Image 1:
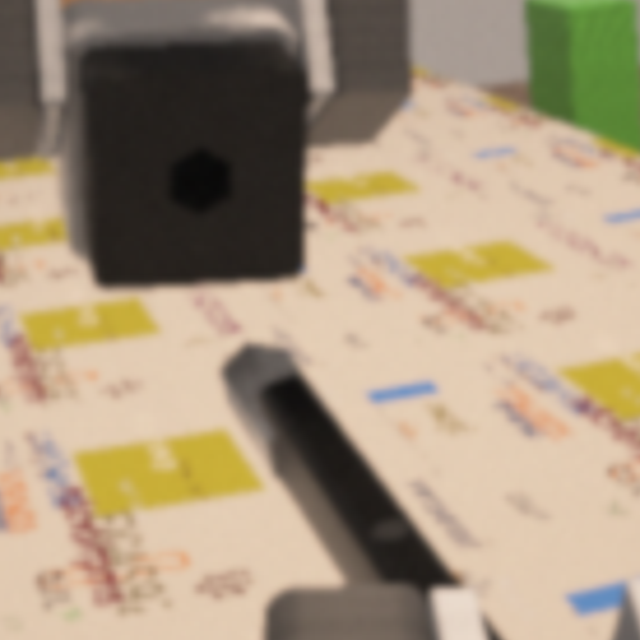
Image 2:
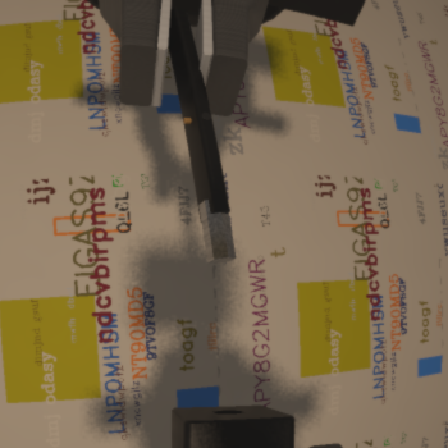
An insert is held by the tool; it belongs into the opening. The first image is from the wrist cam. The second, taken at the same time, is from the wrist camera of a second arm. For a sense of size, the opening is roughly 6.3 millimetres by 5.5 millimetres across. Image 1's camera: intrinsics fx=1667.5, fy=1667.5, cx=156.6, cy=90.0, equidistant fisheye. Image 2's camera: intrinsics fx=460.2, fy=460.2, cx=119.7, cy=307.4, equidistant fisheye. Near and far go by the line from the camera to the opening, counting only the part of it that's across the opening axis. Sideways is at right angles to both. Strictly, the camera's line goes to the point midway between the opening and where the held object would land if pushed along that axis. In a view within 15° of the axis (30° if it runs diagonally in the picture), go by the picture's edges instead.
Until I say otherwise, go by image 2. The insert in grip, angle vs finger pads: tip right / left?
right
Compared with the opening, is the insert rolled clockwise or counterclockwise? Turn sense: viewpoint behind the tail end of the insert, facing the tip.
counterclockwise
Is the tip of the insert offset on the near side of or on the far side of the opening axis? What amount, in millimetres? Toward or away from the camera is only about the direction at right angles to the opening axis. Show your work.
Image 2: tip at [221, 260], opening at [228, 412]
Image 1: tip at [255, 374], opening at [200, 181]
Let g be the gap along the axis, d the offset away from image 2's camera, and s the offset to the right in image 2
s ≈ -0.9 mm
In image 2 it looks 29.6 mm out along the axis: 0.99 g + 0.12 d = 29.6
In image 1 it looks 14.4 mm out along the axis: 0.35 g + 0.75 d - 0.56 s = 14.4
Solving: g = 29.3 mm, d = 4.8 mm
Answer: 4.8 mm to the far side
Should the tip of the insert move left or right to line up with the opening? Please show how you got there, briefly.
Tip at [221, 260], opening at [228, 412]
Gap along the axis ≈ 29.2 mm
Pushed straight in, it lands at [224, 409]
Its miss has a component of 4.7 px left
Scale that way ≈ 5.25 px/mm
Offset = 4.7 / 5.25 = 0.9 mm
Answer: right
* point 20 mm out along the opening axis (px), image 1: [238, 264]
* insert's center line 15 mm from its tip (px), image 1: [320, 469]
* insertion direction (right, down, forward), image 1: [-0.12, -0.26, 0.96]
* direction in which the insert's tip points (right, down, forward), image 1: [-0.23, -0.26, 0.94]
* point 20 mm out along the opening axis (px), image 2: [227, 303]
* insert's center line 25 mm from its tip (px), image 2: [202, 146]
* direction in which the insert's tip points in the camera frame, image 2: [0.11, 0.99, -0.11]
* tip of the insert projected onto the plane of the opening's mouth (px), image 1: [197, 235]
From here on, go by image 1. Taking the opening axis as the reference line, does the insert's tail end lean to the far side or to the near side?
far side
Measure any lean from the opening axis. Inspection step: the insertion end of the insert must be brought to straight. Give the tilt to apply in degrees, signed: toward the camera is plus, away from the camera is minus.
-3°
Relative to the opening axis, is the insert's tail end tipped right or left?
right
